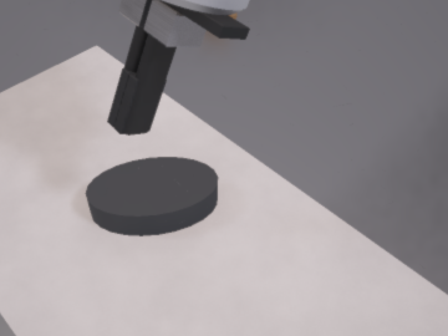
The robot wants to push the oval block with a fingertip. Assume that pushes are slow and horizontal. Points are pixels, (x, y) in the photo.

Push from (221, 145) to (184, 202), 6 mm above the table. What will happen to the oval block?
It slides, and turns clockwise by about 30° (seen from above).
